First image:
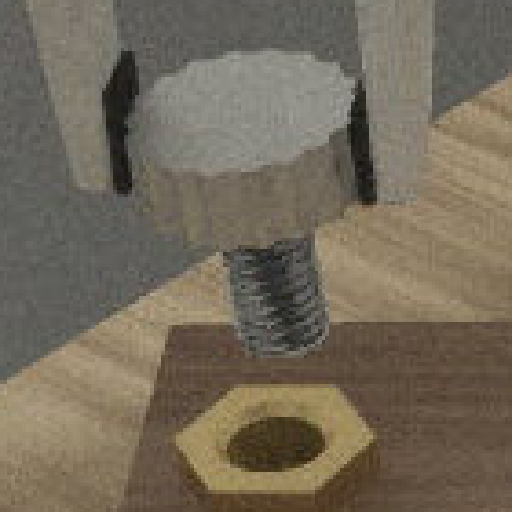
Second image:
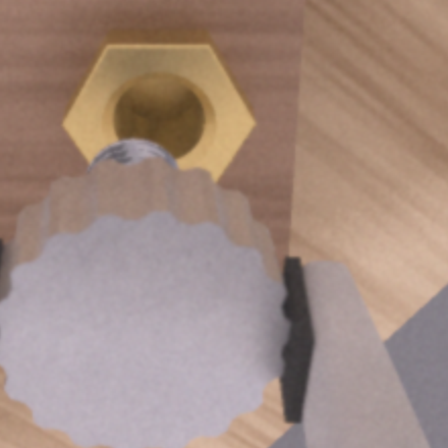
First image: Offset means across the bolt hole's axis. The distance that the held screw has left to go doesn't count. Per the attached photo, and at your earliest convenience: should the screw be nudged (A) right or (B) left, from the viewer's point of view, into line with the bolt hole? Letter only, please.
B
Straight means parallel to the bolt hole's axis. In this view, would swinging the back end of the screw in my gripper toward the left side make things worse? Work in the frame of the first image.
Yes
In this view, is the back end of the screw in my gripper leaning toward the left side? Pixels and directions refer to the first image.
Yes
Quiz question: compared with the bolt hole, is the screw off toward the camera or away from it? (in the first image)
Toward it
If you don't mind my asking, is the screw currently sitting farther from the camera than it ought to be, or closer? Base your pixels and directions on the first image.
closer
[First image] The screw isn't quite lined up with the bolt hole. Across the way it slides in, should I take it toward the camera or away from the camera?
away
